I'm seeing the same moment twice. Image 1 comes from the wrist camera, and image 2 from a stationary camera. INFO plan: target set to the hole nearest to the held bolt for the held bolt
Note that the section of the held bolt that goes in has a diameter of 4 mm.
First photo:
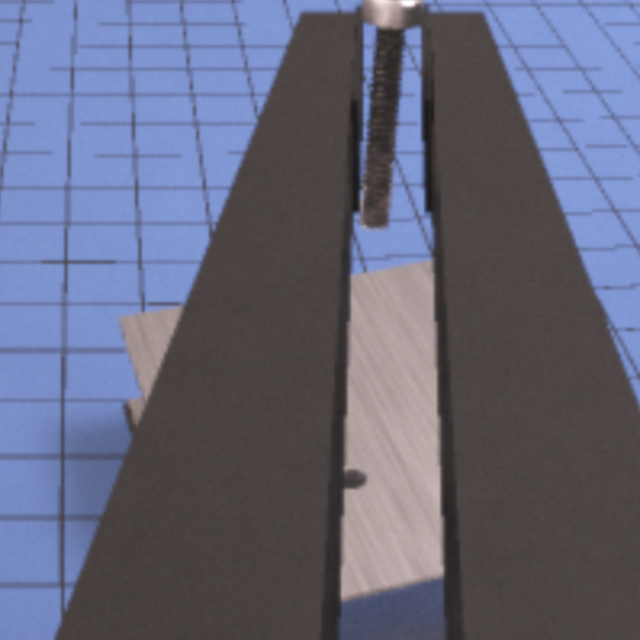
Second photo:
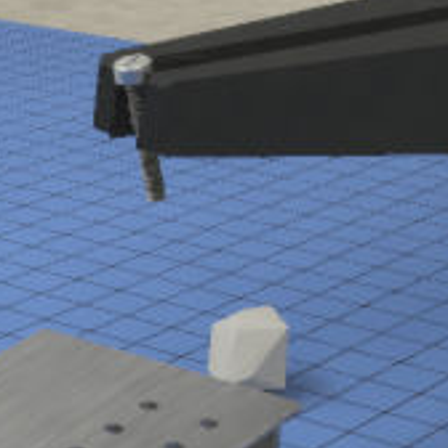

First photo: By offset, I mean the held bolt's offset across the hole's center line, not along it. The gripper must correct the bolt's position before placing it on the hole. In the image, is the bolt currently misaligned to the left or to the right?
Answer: To the right
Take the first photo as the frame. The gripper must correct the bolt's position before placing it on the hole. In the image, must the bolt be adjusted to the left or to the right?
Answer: To the left
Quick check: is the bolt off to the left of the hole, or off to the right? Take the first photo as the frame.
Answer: It's off to the right.
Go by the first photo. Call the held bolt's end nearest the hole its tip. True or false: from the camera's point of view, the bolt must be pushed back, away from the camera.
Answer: True
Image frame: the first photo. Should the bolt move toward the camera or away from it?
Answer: away
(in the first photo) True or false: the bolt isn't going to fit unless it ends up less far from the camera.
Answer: False
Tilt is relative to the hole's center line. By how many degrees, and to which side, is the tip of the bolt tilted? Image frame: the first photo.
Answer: 5° to the left
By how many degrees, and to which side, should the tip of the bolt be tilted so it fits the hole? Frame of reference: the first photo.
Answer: 5° to the right
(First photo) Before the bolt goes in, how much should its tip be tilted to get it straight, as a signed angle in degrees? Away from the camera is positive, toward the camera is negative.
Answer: +14°
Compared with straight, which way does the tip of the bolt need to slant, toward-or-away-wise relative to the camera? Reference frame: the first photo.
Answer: Away from the camera
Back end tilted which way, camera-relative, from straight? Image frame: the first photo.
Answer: Away from the camera.
